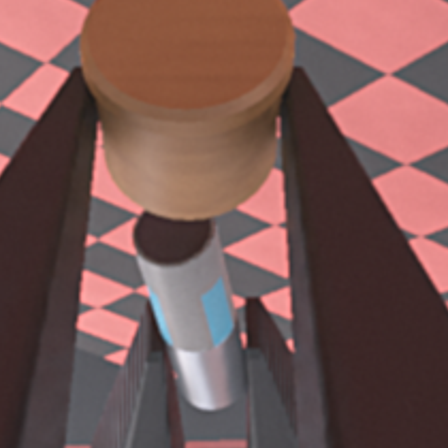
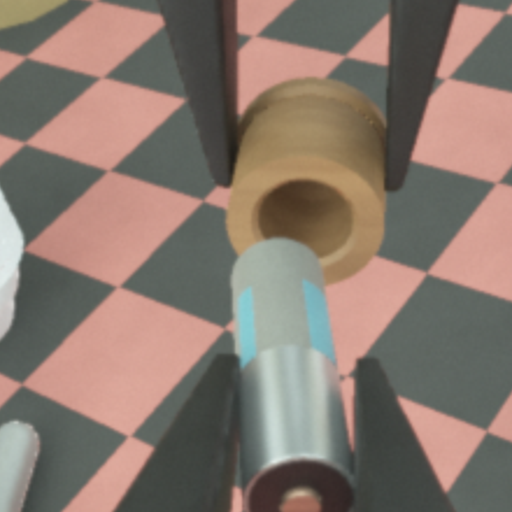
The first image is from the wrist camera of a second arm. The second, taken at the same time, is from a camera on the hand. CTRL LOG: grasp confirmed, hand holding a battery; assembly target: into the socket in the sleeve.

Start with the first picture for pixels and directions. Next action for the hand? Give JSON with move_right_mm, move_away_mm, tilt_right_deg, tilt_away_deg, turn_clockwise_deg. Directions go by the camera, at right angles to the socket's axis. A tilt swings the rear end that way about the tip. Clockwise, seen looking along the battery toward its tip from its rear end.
{"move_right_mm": 3.3, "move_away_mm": 3.2, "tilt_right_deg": -8, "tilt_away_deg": 4, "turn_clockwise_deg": 0}
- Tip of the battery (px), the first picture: (172, 229)
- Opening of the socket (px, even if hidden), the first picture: (190, 143)
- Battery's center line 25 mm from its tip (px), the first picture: (195, 308)
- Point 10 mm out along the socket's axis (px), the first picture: (191, 179)
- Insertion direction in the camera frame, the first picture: [0.00, -0.71, -0.70]
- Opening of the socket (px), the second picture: (305, 224)
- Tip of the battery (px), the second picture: (277, 276)
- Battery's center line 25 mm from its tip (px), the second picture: (287, 374)
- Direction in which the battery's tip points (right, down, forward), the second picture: [-0.09, -0.52, 0.85]
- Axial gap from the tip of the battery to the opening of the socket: 19.6 mm
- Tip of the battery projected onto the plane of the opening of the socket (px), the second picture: (286, 207)
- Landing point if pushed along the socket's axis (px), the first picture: (169, 161)
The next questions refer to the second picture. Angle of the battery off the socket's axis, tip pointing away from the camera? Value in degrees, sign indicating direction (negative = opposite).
4
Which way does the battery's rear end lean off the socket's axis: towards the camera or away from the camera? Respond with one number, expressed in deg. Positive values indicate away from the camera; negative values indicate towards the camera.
-4
